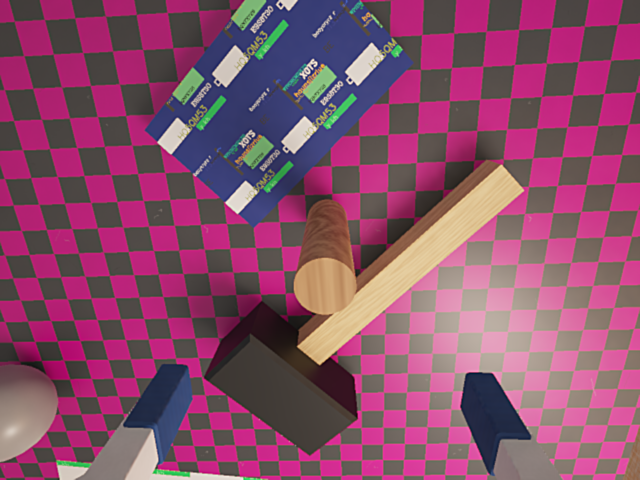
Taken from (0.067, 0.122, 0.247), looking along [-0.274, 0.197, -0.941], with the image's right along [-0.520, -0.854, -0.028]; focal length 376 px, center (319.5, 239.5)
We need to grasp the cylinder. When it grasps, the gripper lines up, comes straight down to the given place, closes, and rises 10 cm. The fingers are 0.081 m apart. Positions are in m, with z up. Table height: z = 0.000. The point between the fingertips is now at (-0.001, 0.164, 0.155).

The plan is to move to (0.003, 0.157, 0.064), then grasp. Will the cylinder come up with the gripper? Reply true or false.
true

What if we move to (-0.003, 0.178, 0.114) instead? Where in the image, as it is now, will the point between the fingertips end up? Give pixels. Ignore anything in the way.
(302, 333)
